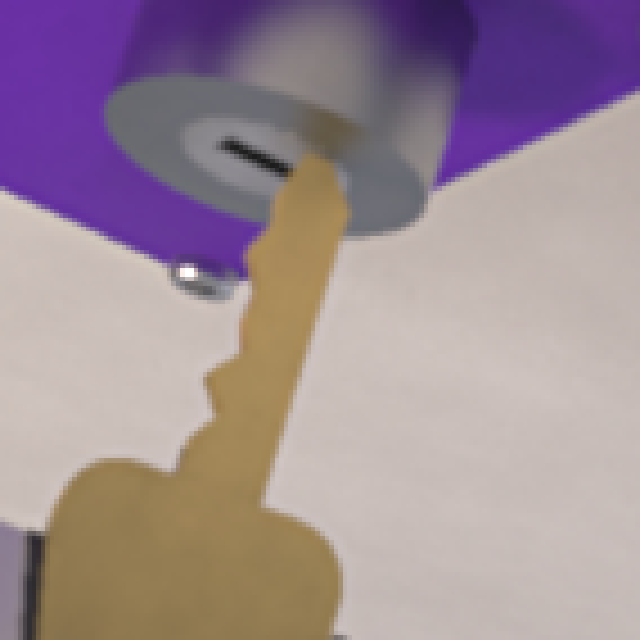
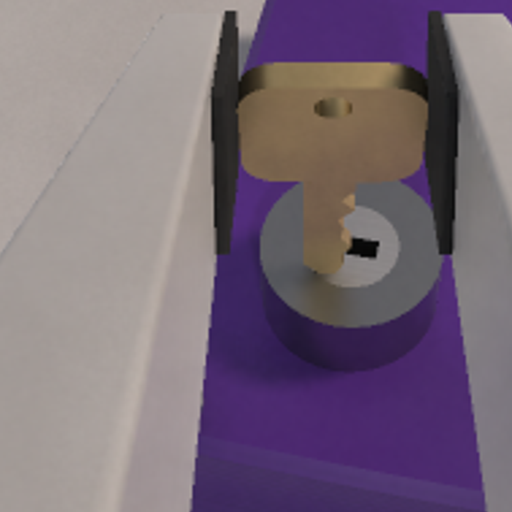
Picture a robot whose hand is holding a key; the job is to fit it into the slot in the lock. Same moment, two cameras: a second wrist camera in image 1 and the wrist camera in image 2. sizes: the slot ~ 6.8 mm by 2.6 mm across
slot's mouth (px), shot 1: [264, 160]
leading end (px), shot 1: [315, 163]
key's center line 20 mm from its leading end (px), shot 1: [234, 428]
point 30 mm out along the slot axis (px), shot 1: [136, 565]
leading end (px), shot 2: [328, 267]
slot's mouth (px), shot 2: [351, 246]
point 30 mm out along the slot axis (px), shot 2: [356, 107]
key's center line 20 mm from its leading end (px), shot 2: [330, 191]
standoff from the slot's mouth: 0 mm
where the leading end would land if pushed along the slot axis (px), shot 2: [328, 268]
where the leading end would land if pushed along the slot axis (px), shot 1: [316, 160]
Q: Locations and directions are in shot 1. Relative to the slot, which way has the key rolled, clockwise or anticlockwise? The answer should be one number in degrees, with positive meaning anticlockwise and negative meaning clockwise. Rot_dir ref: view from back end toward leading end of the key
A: 13
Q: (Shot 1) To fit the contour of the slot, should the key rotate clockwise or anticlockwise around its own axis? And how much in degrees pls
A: 13 degrees clockwise
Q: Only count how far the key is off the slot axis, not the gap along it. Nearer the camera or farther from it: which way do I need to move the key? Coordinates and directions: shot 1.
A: Farther from it.
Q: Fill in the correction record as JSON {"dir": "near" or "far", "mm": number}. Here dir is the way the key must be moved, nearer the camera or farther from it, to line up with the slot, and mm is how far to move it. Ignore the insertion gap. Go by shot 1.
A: {"dir": "far", "mm": 3}
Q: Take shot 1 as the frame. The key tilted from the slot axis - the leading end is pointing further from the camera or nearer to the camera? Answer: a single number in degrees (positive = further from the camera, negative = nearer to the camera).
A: 4
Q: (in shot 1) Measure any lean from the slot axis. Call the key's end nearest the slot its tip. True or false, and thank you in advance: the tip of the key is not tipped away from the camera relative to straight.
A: False
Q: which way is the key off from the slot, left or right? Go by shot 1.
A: right
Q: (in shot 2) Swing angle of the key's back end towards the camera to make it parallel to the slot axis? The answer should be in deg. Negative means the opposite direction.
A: -4
